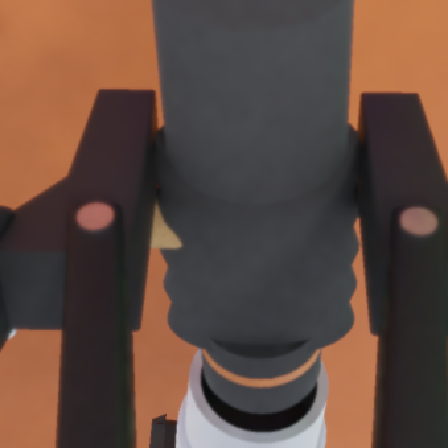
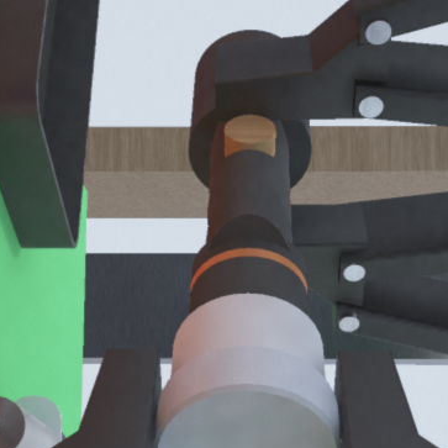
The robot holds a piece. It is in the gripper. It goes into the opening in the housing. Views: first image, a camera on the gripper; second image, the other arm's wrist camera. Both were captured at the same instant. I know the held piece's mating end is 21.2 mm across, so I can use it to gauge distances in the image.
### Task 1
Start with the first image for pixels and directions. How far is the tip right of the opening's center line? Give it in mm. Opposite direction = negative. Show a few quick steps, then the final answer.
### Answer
Tip at x=261, y=363, opening at x=259, y=379
Gap along the axis ≈ 5.1 mm
Pushed straight in, it lands at x=259, y=379
Its miss has a component of 0.2 px right
Scale that way ≈ 5.51 px/mm
Offset = 0.2 / 5.51 = 0.0 mm
Final answer: 0.0
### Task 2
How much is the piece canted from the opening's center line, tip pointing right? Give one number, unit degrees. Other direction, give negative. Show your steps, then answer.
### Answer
Tip at x=261, y=363
50 mm back along its center line: x=256, y=164
If it were straight, that would be at x=291, y=165
The difference has a component of 34.6 px left
At about 6.74 px/mm, that's 34.6 / 6.74 = 5.1 mm
Its tail end leans asin(5.1 / 50) = 6° that way, so its tip points right
Final answer: 6
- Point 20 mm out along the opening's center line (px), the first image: x=269, y=311
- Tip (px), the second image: x=248, y=335
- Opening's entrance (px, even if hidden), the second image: x=247, y=353
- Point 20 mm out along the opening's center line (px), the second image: x=248, y=284
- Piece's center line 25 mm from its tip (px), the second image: x=249, y=243
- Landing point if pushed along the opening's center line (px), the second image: x=248, y=353
